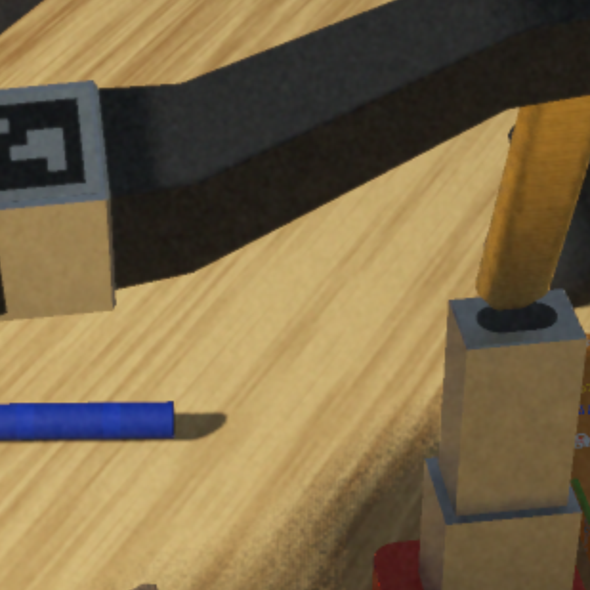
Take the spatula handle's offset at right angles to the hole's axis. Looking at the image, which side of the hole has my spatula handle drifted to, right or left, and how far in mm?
Left, 2 mm
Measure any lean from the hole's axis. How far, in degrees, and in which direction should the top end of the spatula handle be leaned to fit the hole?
6° to the left
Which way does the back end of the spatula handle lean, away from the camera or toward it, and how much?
Toward the camera, 21 degrees.
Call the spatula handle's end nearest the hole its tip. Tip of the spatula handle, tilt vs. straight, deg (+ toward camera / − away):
-21°
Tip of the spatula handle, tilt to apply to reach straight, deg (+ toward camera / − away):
21°
